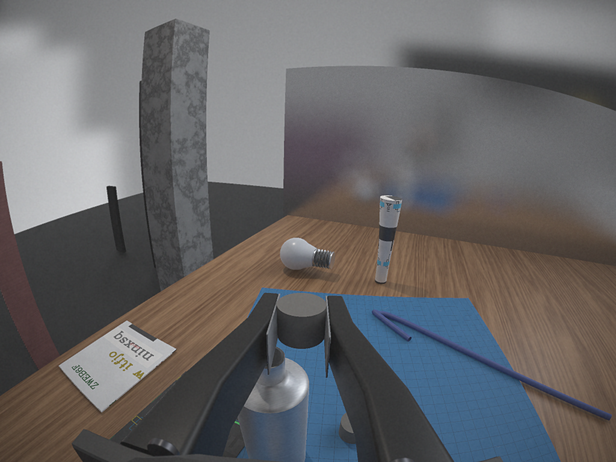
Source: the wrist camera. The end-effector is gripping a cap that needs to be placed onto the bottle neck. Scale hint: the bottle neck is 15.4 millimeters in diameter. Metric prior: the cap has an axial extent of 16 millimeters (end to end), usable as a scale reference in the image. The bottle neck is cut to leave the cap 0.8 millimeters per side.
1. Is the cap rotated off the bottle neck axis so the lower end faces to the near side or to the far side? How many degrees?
5° to the near side
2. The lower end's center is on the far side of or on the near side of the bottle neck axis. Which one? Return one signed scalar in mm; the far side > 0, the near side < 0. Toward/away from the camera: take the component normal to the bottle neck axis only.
3
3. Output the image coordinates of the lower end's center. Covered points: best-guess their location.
[301, 335]
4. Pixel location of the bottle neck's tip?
[267, 355]
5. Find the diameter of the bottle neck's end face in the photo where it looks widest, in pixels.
35
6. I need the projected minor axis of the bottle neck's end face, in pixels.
23
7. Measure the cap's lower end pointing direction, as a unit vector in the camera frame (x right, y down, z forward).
[-0.03, 0.97, 0.23]
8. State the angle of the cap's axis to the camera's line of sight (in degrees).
55
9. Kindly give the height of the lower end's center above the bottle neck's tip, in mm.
10
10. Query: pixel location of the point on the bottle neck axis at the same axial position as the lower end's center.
[266, 339]
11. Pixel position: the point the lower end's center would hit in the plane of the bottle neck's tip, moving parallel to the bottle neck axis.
[300, 351]
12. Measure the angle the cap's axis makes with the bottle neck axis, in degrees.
5
